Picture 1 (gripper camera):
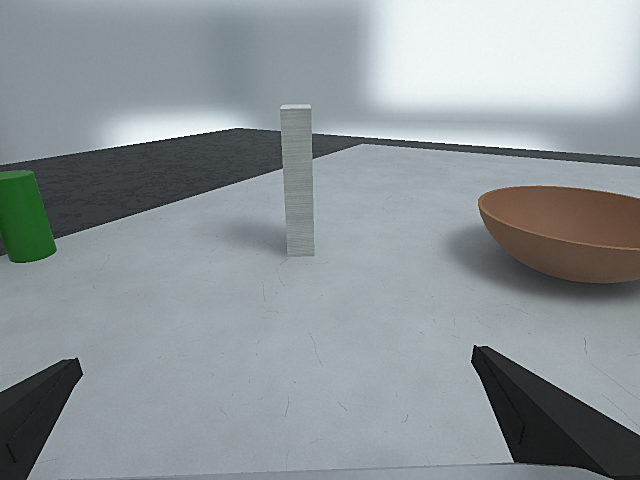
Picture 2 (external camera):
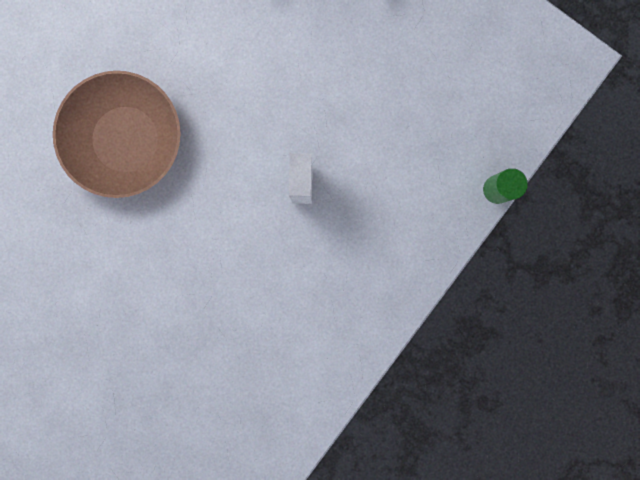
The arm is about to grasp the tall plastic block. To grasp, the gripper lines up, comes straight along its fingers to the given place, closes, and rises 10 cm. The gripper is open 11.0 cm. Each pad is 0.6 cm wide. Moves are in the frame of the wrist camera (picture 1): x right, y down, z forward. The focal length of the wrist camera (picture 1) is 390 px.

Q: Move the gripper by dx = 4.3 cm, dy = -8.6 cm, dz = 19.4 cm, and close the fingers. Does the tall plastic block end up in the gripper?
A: No

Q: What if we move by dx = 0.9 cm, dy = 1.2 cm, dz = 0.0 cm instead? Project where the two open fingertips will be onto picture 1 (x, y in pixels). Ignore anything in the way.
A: (112, 409) and (503, 396)

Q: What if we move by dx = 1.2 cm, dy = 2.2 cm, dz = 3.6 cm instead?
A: (171, 394) and (465, 384)

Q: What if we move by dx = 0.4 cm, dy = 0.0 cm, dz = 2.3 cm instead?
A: (135, 343) and (458, 333)

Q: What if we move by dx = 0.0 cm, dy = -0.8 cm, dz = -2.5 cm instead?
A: (7, 366) and (517, 350)
